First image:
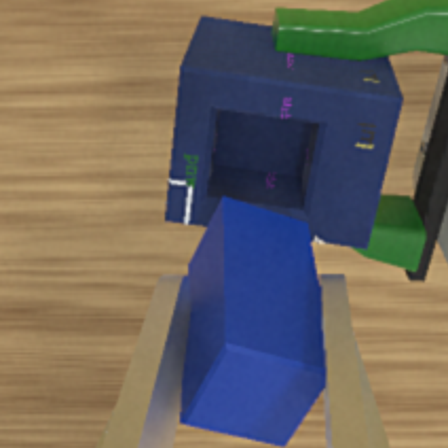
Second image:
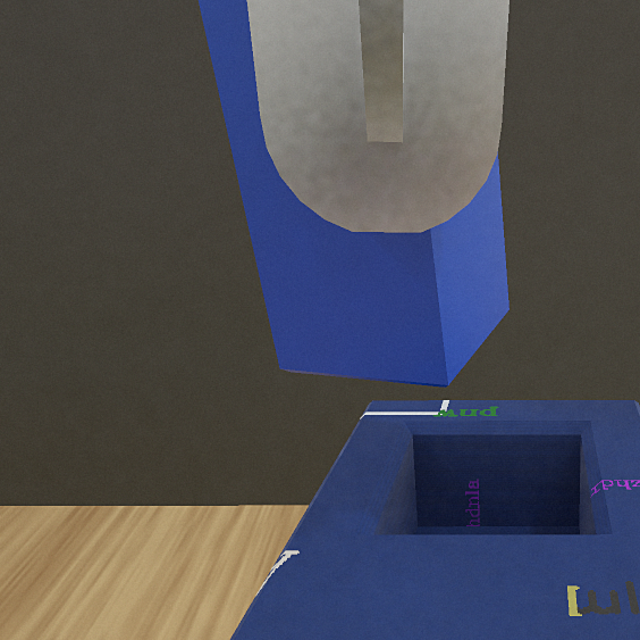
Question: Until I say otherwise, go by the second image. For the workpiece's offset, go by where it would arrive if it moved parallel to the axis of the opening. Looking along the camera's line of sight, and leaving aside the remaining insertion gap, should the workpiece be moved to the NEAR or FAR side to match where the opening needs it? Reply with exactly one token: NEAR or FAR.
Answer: NEAR
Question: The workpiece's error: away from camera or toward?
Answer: Away from the camera.
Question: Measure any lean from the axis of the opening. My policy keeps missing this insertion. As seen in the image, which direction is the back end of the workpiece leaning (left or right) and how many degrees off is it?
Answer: Left, 4 degrees
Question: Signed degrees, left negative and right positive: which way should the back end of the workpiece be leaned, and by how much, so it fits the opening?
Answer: +4°
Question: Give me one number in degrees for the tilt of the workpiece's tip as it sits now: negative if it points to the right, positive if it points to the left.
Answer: -4°
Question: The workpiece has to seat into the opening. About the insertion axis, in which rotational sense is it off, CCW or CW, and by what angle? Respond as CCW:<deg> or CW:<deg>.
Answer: CW:16
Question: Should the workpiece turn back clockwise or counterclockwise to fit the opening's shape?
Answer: counterclockwise
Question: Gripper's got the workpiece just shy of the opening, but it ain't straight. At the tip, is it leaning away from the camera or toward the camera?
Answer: Away
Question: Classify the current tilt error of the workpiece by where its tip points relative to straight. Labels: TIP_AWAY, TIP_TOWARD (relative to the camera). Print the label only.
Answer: TIP_AWAY
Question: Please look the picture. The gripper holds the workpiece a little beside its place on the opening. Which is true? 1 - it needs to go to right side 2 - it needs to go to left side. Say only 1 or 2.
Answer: 1
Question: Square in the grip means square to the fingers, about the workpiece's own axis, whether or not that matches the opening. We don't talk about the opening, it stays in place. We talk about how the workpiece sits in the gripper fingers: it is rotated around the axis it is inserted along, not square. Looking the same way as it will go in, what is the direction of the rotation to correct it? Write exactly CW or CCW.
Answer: CCW
